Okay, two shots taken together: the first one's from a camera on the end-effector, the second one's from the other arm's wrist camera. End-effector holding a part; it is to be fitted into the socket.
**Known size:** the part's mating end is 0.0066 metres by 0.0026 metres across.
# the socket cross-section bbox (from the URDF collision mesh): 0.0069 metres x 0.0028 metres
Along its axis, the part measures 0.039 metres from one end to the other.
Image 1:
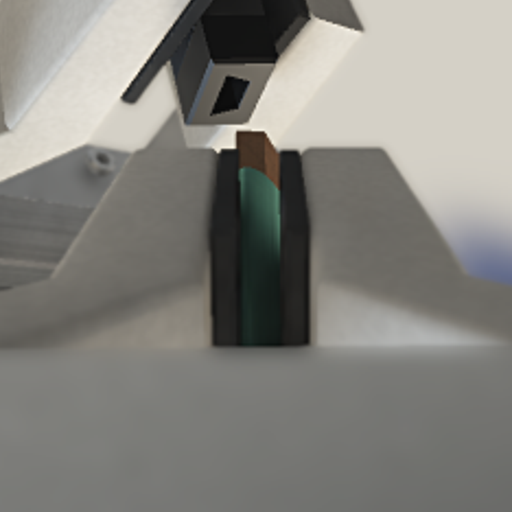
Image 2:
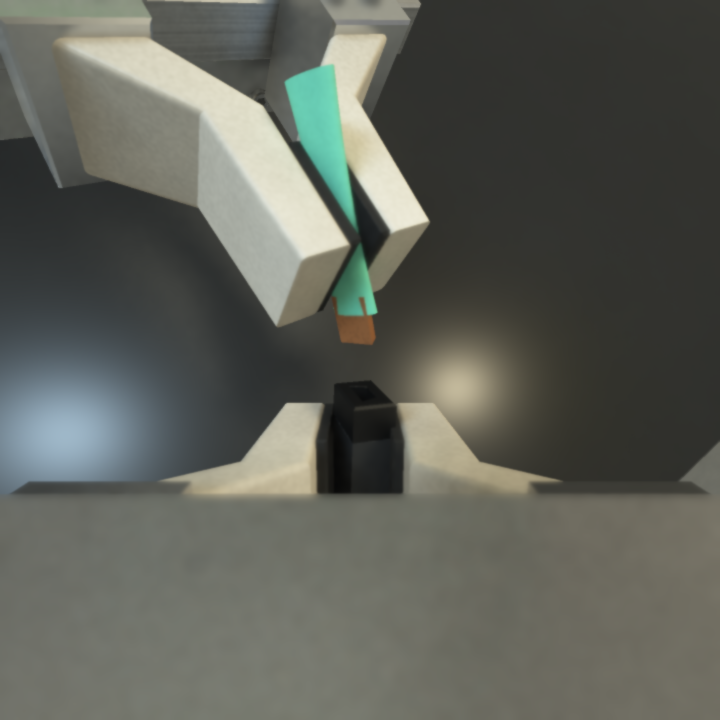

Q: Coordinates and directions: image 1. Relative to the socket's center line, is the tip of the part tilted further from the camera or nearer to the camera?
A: Further
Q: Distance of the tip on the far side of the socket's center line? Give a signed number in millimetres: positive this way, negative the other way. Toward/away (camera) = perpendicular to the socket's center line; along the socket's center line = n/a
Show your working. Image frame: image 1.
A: Image 1: tip at (260, 145), socket at (231, 95)
Image 2: tip at (360, 340), socket at (363, 392)
Let g be the gap along the axis, d the offset away from image 1's camera, and s the offset to the right in image 1
s ≈ 1.4 mm
In image 1 it looks 5.3 mm out along the axis: 0.83 g + 0.55 d = 5.3
In image 2 it looks 8.7 mm out along the axis: 0.93 g - 0.27 d + 0.26 s = 8.7
Solving: g = 8.2 mm, d = -2.7 mm
Answer: -2.7
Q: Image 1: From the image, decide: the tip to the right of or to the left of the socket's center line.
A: Right
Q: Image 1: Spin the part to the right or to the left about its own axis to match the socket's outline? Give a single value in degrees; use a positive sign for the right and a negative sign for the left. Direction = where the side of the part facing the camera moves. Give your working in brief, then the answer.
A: Across its tip, its midline runs from (247, 147) to (272, 142)
Matched to the socket, that would run from (247, 143) to (272, 147)
So it's rolled about 36° to the left
Answer: 36
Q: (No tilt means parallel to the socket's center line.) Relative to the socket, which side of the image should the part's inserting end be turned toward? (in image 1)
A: Left
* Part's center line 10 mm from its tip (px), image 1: (260, 238)
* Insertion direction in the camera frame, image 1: [-0.24, -0.77, 0.59]
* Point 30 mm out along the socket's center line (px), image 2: (371, 203)
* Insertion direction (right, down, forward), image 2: [-0.03, 0.95, 0.31]
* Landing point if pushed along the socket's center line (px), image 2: (359, 386)
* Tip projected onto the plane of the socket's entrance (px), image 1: (241, 77)
